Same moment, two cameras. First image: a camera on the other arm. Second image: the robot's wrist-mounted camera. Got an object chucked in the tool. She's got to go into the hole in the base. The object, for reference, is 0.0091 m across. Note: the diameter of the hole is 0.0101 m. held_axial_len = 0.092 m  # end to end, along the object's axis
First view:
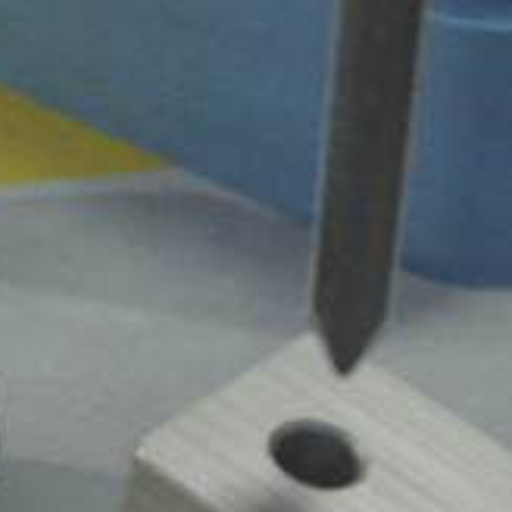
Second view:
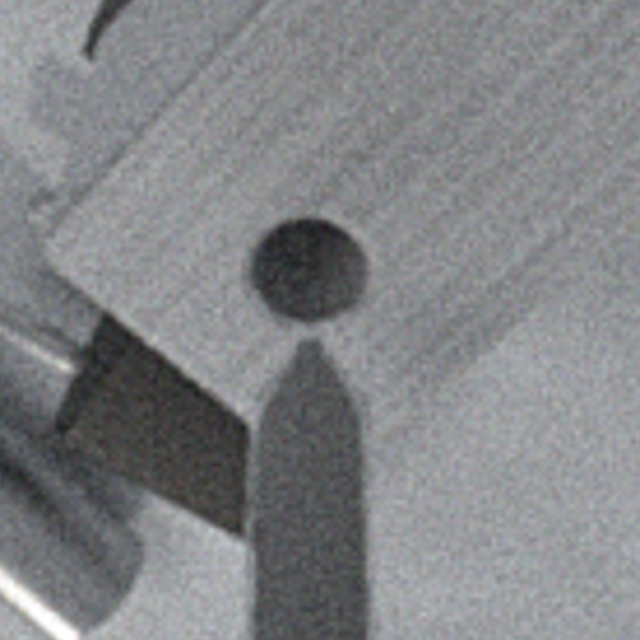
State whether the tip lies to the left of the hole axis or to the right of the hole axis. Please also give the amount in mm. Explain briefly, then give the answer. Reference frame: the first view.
Tip at (342, 374), hole at (318, 454)
Gap along the axis ≈ 11.6 mm
Pushed straight in, it lands at (319, 454)
Its miss has a component of 0.6 px to the right
Scale that way ≈ 9.08 px/mm
Offset = 0.6 / 9.08 = 0.1 mm
Answer: Right, 0.1 mm
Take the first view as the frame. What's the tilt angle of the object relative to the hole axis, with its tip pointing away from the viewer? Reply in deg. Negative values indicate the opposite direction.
2
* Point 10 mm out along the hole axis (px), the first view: (338, 385)
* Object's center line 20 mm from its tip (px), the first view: (358, 224)
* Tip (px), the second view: (310, 346)
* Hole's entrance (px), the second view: (310, 276)
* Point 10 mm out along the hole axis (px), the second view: (310, 336)
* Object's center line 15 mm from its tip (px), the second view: (310, 477)
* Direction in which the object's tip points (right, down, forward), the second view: [0.00, -0.74, 0.68]
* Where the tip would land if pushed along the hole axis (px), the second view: (310, 275)
